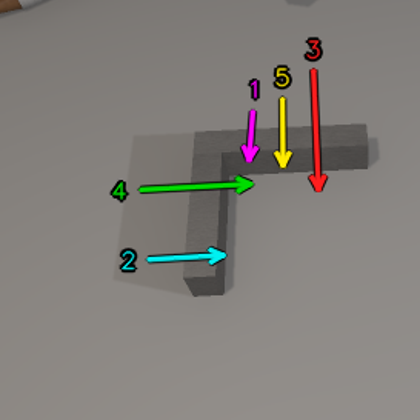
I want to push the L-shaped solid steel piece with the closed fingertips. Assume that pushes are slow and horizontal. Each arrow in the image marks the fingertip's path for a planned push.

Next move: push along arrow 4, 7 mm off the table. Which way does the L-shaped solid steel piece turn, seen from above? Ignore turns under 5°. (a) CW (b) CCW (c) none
c
